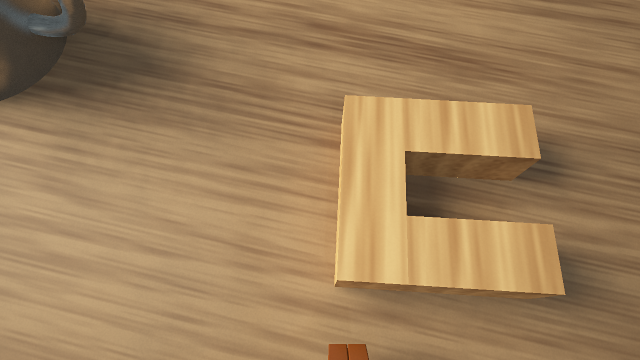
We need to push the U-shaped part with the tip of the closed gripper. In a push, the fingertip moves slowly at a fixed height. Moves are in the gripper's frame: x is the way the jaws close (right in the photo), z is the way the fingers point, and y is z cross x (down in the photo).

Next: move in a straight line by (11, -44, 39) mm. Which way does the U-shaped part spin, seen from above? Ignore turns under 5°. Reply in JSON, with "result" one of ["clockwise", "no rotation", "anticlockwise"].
{"result": "clockwise"}
